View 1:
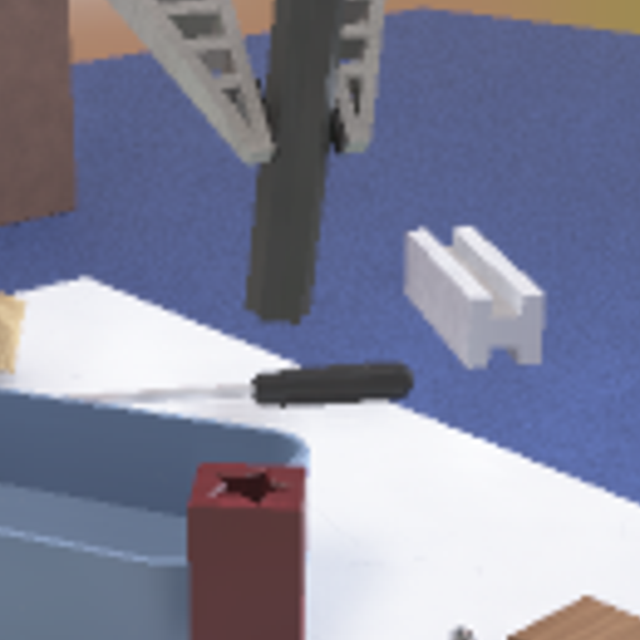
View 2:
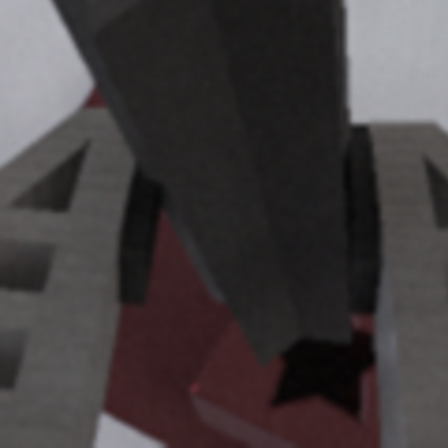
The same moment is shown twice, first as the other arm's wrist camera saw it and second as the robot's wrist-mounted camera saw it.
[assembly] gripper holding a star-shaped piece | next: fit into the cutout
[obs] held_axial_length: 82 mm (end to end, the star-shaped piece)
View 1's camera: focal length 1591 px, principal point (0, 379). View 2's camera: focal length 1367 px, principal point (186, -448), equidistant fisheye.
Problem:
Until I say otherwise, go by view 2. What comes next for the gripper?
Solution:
Swing the star-shaped piece's top 4.7° right and 2.5° down in the image, pivoting on its bottom. Roll it 24.9° clockwise, as seen from its top. Move the star-shaped piece 5.4 mm right and 1.9 mm down in the image. Then guide it straight in.
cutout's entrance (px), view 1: (248, 485)
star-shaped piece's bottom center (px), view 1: (277, 315)
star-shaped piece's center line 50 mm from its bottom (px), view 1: (304, 62)
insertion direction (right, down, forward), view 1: [0.06, 0.93, 0.35]
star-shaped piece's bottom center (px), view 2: (289, 298)
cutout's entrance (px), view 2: (326, 355)
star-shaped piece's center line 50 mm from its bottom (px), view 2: (245, 138)
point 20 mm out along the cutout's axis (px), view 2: (338, 336)
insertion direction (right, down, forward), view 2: [0.03, 0.63, 0.77]
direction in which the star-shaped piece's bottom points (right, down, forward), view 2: [0.12, 0.66, 0.74]
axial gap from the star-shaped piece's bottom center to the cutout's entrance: 36.8 mm
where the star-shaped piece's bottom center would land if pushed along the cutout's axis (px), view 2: (277, 341)
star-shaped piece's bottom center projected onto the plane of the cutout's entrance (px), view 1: (276, 484)
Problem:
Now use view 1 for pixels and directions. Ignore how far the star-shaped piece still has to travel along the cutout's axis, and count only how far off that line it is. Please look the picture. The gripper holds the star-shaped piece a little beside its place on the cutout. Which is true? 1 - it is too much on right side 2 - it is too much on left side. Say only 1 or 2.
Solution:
1
